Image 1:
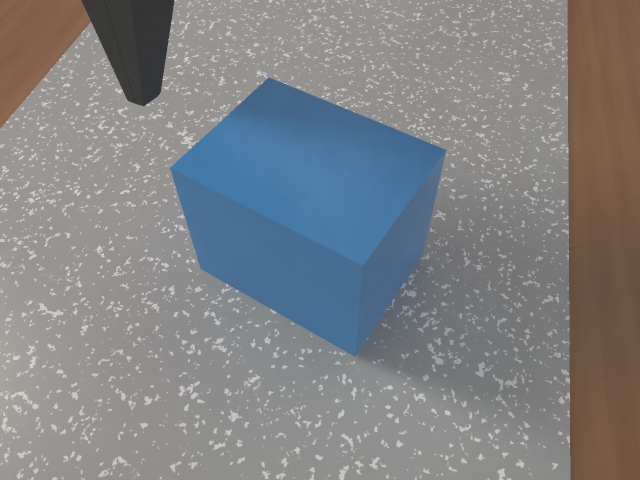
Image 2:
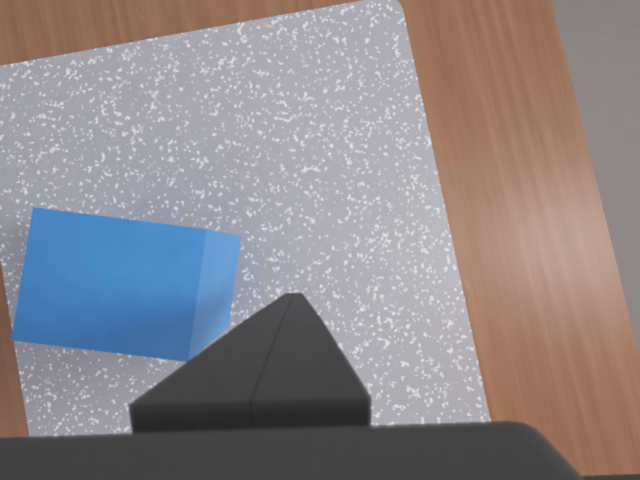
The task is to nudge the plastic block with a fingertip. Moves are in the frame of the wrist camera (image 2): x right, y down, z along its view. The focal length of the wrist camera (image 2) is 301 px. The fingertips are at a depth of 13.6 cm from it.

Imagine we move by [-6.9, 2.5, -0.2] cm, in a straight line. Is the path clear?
No.
